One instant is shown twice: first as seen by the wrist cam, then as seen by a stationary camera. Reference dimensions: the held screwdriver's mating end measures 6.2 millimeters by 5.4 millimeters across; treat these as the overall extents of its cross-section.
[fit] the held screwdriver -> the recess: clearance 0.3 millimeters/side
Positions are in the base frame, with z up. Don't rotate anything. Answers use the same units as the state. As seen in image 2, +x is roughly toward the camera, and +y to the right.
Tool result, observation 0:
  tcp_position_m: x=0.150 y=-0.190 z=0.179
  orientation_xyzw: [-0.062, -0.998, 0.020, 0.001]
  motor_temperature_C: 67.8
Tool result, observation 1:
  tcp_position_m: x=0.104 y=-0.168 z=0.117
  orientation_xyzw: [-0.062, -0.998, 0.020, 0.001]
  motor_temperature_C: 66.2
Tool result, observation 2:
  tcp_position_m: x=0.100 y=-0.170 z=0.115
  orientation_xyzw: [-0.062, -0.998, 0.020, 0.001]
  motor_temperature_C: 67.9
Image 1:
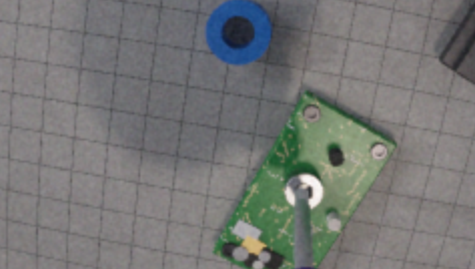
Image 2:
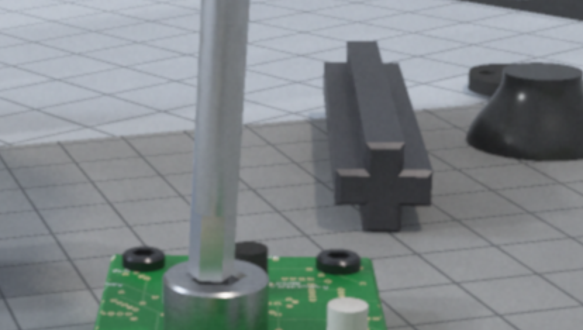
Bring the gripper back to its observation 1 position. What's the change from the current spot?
x=0.004 y=0.002 z=0.002

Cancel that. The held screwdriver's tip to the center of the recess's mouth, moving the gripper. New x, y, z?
x=0.099 y=-0.169 z=0.115
